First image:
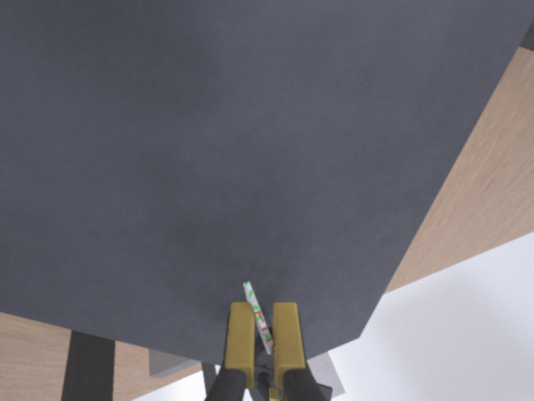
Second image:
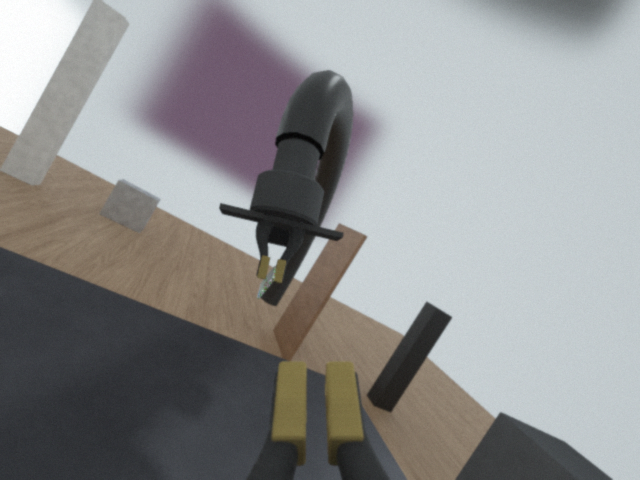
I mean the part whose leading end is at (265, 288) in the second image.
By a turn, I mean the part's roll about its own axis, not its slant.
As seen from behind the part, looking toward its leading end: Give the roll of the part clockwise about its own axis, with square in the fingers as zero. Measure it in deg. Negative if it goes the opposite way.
-23.1
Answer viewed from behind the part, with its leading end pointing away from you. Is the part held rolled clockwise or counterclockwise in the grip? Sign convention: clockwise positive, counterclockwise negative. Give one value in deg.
-23.1
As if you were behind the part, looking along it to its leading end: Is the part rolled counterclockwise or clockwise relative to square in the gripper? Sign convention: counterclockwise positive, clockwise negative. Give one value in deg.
23.1
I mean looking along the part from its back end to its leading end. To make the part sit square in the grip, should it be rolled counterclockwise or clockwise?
Clockwise
